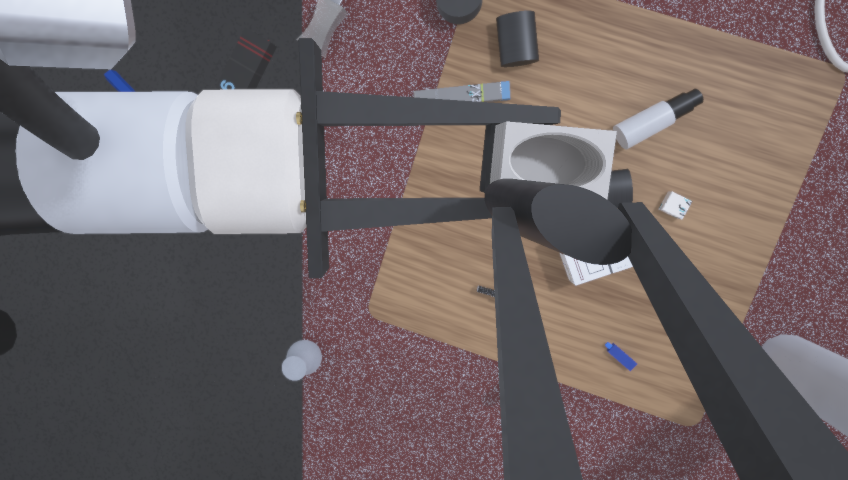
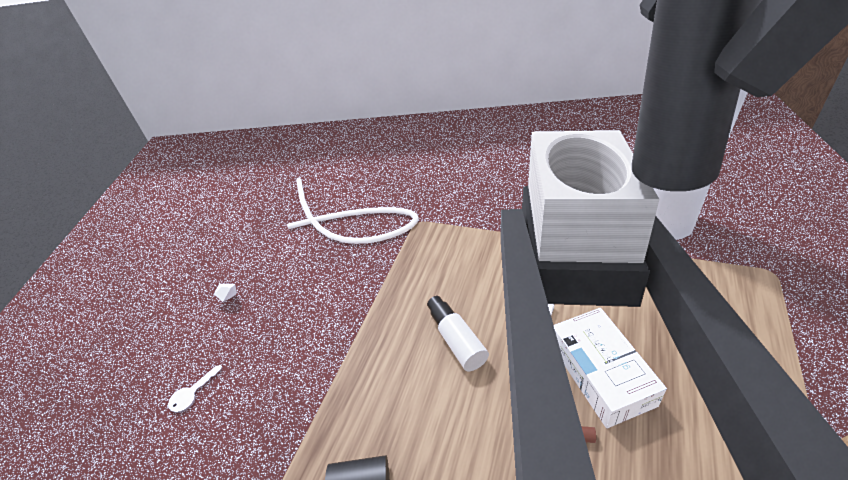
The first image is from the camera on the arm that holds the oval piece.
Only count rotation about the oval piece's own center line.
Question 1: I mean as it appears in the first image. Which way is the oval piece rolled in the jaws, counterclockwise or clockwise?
clockwise
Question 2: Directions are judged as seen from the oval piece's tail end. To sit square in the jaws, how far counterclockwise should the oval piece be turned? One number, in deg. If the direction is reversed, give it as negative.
+30
